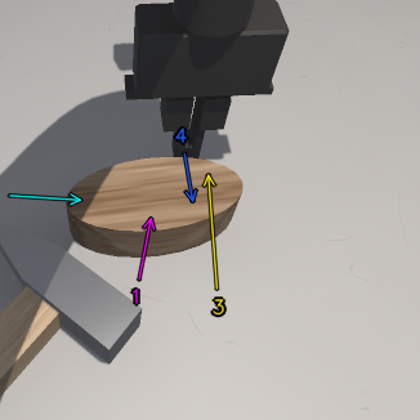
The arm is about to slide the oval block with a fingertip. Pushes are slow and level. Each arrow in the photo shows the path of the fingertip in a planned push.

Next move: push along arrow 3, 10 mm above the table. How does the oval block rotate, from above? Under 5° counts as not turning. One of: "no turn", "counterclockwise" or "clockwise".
counterclockwise
